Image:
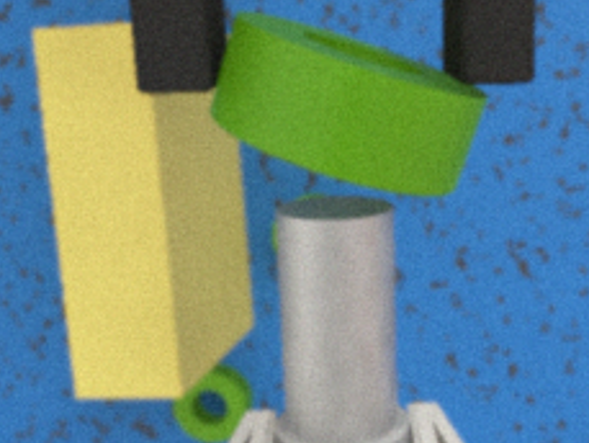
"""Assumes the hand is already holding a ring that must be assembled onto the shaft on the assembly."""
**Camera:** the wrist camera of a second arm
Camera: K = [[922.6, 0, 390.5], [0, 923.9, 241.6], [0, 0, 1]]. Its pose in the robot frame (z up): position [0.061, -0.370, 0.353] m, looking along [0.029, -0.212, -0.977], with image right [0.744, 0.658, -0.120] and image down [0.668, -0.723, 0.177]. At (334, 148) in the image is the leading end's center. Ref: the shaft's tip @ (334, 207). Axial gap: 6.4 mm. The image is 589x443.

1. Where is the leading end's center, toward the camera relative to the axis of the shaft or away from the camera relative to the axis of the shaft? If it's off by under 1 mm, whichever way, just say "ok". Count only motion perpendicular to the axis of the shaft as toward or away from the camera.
Away
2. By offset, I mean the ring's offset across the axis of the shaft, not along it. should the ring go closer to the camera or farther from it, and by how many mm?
closer to the camera, 2.9 mm
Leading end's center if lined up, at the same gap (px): (332, 152)
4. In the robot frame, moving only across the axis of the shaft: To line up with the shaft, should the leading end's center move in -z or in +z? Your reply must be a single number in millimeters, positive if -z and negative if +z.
-2.9
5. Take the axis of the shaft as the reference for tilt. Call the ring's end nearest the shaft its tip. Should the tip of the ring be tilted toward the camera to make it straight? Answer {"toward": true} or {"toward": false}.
{"toward": true}
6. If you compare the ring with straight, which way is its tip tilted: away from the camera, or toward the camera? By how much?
Away from the camera, 4 degrees
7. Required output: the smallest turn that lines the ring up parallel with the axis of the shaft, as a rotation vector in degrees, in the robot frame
[1, -1, 19]
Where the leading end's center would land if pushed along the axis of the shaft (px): (336, 202)
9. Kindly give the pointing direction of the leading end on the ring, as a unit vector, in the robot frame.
[0.38, -0.92, -0.07]
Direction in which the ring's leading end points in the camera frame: [-0.31, 0.91, 0.27]
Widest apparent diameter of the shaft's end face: 118 px
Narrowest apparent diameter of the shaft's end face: 25 px
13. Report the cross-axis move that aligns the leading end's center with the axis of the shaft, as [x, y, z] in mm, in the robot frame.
[0.4, 0.1, 2.9]
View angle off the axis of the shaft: 78 degrees
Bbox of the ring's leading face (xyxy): [208, 105, 454, 198]
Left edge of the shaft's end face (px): (275, 209)
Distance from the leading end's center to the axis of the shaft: 2.9 mm
